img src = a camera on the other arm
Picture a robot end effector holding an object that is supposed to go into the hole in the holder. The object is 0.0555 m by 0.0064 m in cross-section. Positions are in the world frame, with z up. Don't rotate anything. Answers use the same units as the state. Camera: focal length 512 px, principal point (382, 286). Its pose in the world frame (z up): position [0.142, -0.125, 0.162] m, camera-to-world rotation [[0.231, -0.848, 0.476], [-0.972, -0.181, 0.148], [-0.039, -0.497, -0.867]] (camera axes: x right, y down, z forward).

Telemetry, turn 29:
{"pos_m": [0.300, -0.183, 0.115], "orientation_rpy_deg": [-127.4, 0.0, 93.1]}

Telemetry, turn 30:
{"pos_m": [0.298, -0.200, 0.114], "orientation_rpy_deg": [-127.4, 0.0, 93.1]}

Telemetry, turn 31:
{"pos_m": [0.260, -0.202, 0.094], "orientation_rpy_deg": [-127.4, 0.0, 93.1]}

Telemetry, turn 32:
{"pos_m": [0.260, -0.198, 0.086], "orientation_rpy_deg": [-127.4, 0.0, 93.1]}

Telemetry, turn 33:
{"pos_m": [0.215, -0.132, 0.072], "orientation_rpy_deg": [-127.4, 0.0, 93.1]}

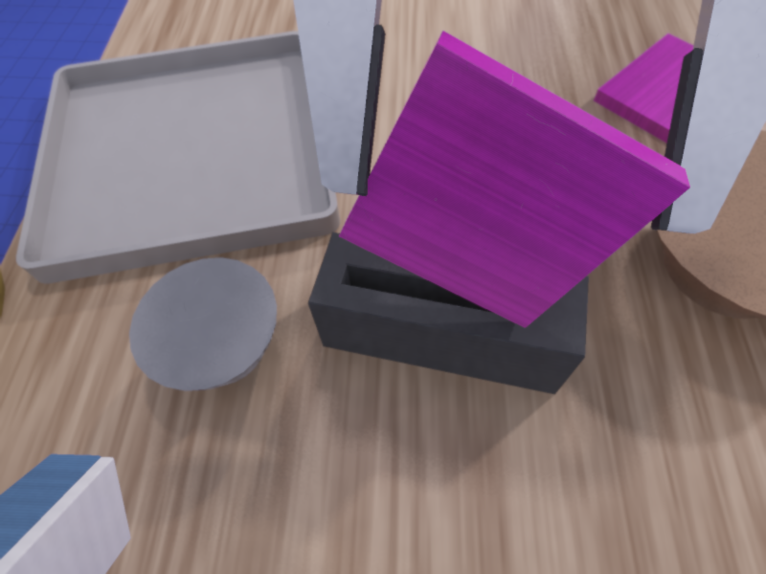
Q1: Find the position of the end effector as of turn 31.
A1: [0.260, -0.202, 0.094]
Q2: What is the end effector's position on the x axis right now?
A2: 0.215 m
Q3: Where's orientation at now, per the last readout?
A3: [-127.4, 0.0, 93.1]
